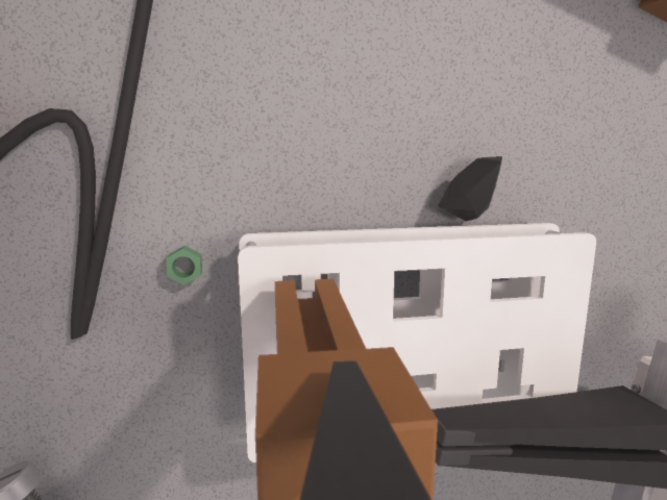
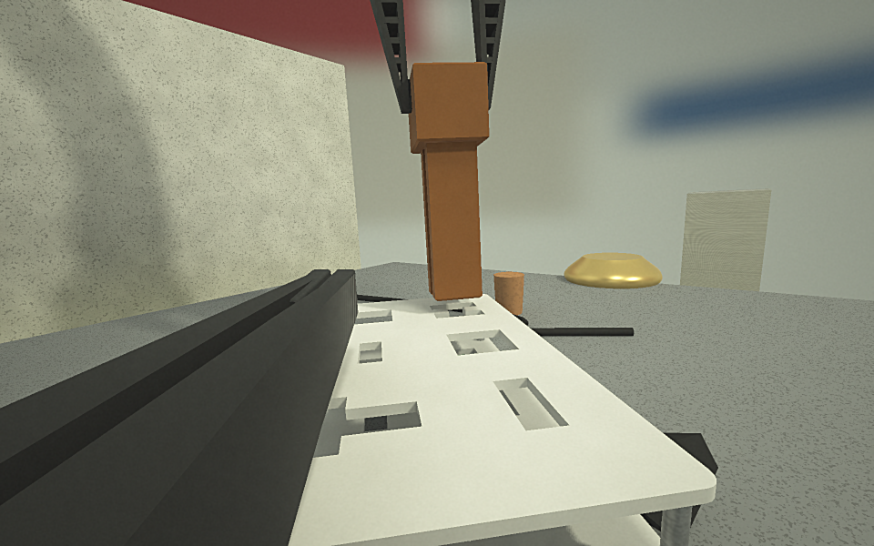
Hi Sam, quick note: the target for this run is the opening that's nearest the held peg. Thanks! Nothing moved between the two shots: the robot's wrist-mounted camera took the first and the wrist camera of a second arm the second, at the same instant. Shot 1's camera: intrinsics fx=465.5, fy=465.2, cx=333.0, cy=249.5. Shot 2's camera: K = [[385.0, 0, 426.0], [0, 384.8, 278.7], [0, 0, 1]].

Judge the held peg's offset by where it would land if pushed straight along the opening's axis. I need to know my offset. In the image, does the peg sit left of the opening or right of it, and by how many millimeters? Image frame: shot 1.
Left of it, 3.6 mm

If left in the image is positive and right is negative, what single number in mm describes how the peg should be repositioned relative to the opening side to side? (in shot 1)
-3.6 mm

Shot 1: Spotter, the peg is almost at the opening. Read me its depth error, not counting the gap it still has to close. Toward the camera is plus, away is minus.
+1.5 mm

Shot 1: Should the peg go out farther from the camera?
Yes

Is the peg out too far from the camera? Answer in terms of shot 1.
No

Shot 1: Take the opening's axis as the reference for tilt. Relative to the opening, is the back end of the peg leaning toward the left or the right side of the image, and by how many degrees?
Toward the left side, 2 degrees

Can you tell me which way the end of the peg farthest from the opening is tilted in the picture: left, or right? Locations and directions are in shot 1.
Left
